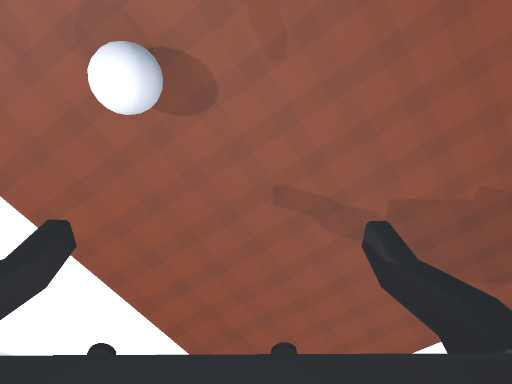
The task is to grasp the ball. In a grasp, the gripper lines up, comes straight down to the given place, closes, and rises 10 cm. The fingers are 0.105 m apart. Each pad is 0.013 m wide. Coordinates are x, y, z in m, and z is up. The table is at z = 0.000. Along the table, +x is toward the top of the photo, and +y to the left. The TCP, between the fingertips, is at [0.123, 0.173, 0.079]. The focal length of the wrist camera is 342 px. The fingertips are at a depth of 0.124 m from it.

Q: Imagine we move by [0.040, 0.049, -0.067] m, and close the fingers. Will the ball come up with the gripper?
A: Yes

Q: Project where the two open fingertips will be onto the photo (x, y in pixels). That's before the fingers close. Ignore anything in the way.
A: [12, 84] and [234, 87]

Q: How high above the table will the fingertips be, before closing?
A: 0.012 m

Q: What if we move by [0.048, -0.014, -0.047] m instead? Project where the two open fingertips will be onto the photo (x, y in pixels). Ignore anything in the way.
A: [128, 71] and [379, 75]

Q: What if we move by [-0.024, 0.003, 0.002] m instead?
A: [78, 289] and [347, 289]
